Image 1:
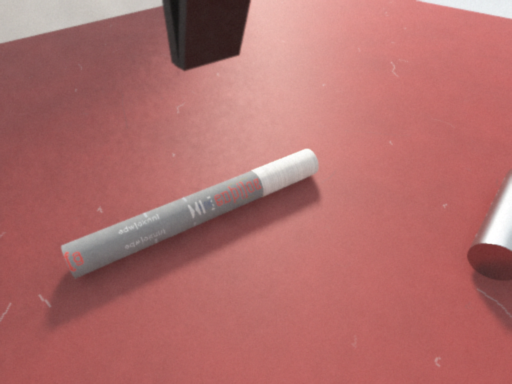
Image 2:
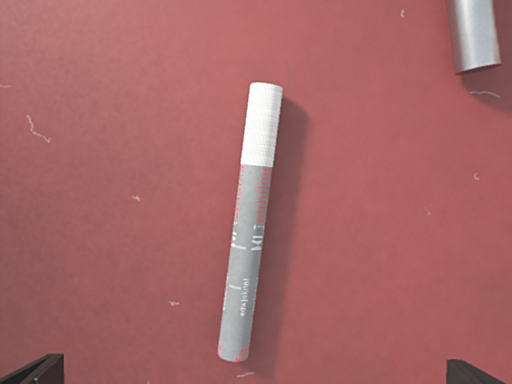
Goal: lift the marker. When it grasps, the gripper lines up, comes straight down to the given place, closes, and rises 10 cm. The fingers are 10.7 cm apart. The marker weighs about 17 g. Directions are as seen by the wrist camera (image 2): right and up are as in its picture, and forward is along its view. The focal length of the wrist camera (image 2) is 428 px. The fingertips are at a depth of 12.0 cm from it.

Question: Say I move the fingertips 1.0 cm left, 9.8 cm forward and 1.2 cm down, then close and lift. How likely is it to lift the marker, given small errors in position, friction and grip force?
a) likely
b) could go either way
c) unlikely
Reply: c

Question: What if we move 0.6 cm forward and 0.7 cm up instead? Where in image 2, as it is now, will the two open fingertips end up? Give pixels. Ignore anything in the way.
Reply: [74, 341] and [436, 346]

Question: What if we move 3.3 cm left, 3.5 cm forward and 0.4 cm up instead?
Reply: [16, 321] and [311, 325]

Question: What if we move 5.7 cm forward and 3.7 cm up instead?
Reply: [126, 226] and [384, 229]

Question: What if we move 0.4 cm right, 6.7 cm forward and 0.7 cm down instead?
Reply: [141, 325] and [385, 329]
